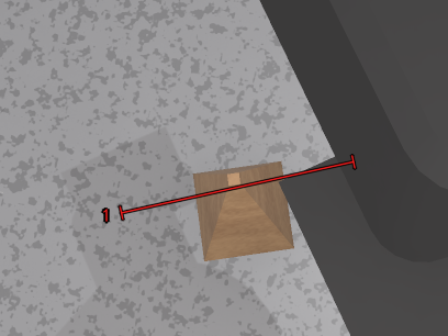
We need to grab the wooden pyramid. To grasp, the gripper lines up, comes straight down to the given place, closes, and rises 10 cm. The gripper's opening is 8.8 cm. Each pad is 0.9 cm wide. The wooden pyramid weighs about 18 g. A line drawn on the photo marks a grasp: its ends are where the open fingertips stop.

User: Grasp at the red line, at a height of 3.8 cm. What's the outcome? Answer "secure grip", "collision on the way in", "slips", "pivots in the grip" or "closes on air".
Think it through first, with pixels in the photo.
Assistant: Open fingertips: (121, 212) and (353, 161)
Way in: clear.
The fingers overlap it by 2.0 cm from their tips.
Width at the pads: 1.5 cm
Once gripped, the pads press on it about 15° from head-on.
Weight: about 18 g
Center of mass: (240, 202), 0.2 cm horizontally from the middle of where it's gripped
The pads can hold that.
Answer: secure grip
